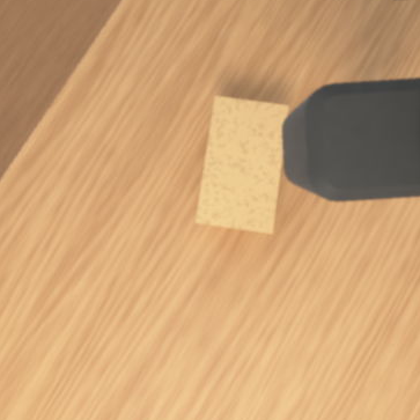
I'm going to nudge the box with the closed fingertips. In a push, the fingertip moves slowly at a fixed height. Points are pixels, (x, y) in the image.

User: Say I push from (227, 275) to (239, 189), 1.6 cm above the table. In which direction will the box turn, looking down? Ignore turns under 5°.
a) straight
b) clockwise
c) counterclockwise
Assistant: a
